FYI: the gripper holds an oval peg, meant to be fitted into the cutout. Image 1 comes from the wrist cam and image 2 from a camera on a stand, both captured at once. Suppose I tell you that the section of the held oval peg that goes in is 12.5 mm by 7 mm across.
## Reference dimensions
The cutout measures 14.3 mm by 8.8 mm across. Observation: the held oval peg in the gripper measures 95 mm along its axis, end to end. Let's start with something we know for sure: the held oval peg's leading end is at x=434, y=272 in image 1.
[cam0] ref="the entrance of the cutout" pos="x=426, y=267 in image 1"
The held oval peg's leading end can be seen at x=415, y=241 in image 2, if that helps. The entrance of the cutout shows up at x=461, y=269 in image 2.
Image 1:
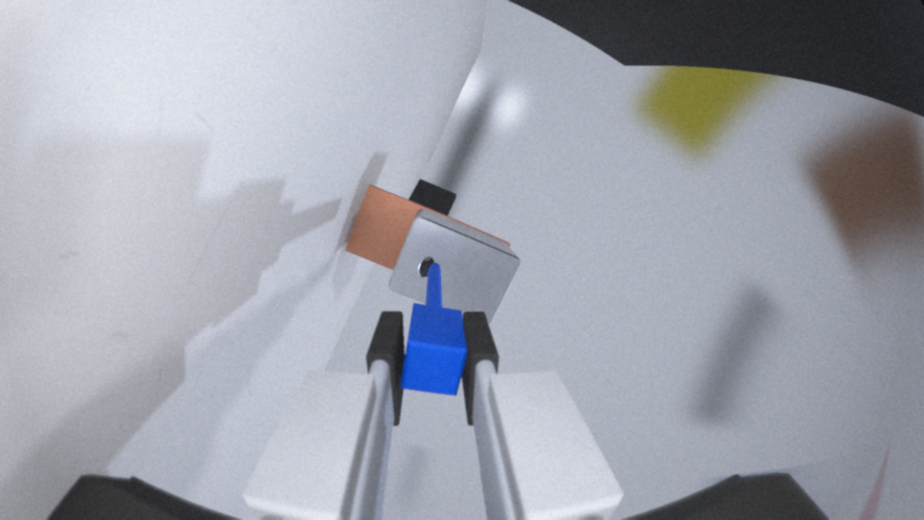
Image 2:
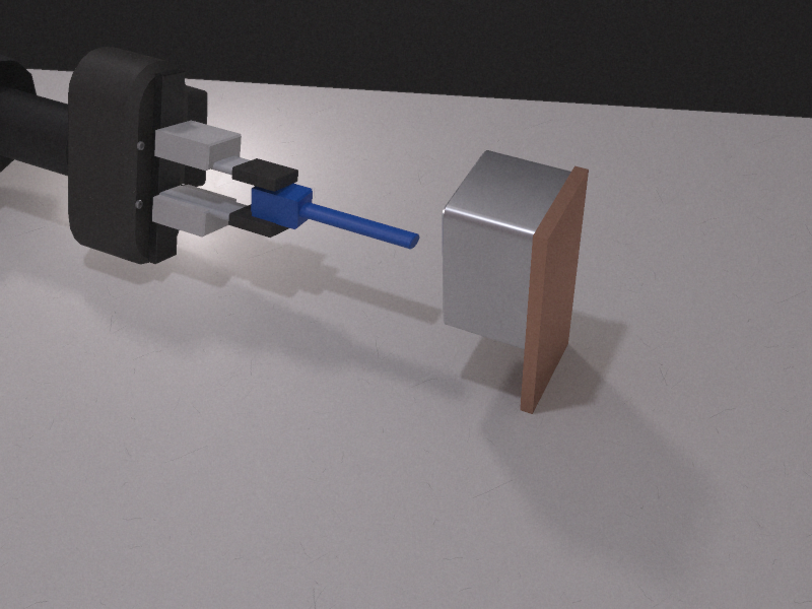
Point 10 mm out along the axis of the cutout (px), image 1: x=426, y=272
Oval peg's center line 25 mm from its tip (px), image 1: x=434, y=288
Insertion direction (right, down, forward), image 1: [-0.06, -0.28, 0.96]
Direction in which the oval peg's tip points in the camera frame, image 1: [-0.06, -0.28, 0.96]
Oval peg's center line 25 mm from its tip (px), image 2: x=372, y=229
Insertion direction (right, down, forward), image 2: [0.90, 0.29, -0.33]
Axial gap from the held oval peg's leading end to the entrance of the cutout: 29.7 mm
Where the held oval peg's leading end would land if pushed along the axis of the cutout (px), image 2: x=467, y=257
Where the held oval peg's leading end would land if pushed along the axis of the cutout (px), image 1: x=434, y=258
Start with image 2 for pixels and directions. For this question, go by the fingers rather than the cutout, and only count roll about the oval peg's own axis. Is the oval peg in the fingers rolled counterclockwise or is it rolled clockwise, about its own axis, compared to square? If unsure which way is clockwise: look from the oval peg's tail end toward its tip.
Clockwise
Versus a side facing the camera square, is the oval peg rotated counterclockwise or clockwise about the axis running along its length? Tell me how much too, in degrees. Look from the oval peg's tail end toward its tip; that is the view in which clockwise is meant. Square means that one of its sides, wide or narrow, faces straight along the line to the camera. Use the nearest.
31.2° clockwise
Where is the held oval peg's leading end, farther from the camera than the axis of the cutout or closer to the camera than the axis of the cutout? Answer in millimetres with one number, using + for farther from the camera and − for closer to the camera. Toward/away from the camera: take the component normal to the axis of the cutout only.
3.5
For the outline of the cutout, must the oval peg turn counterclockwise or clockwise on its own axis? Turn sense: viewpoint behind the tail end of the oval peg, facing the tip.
Clockwise
